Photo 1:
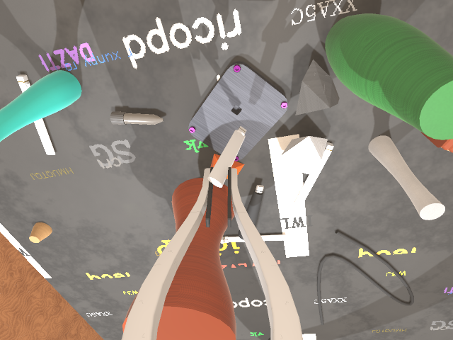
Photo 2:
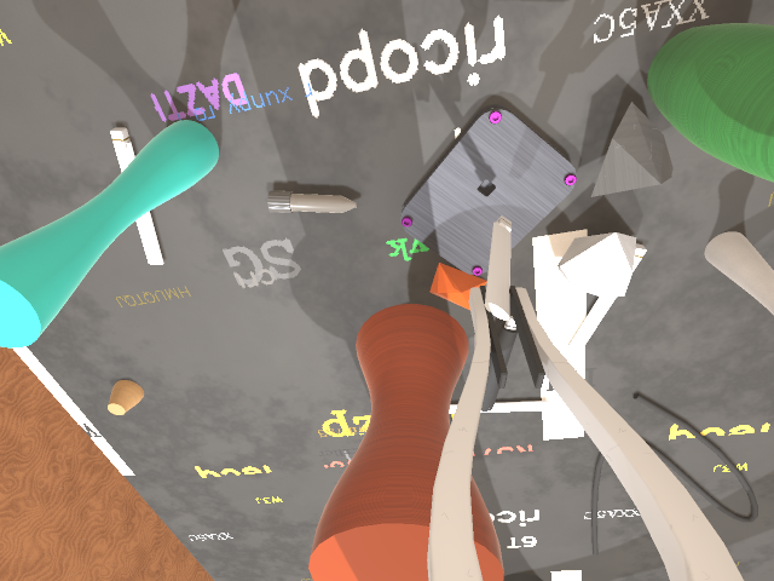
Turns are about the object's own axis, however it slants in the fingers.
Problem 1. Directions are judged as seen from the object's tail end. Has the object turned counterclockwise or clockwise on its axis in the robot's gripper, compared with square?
Clockwise
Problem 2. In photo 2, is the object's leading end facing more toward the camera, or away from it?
Away
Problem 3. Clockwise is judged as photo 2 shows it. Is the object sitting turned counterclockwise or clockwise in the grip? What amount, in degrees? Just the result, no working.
Clockwise, 32 deg
